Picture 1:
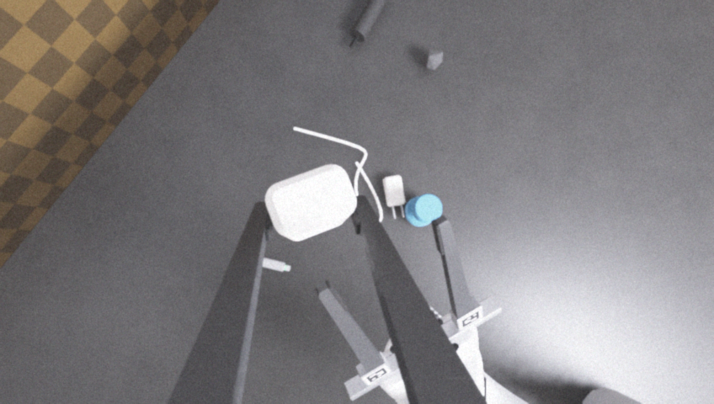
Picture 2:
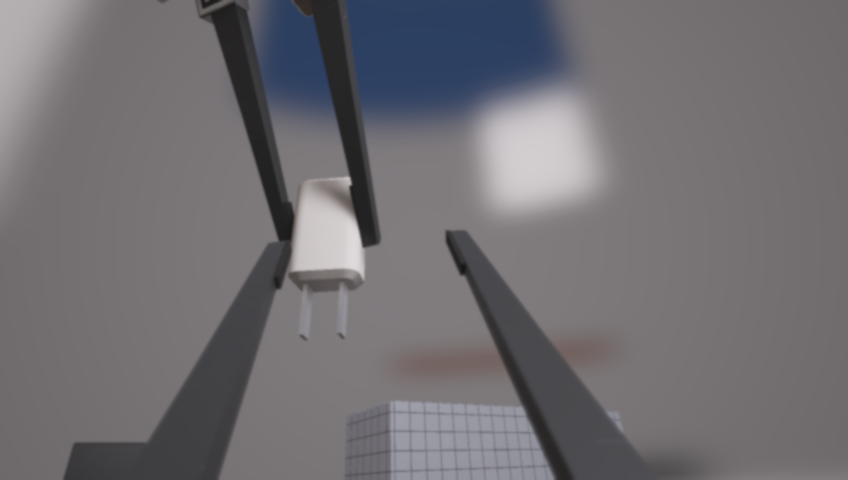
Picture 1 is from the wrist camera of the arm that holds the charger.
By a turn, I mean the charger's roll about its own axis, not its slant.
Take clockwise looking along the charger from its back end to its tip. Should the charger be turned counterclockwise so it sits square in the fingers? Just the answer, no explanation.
No
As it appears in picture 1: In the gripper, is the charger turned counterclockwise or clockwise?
Counterclockwise
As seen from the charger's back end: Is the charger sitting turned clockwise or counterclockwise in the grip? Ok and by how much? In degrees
Counterclockwise, 17.0°
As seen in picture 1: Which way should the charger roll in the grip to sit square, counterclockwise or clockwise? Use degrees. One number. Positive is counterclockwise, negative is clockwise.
-17.0
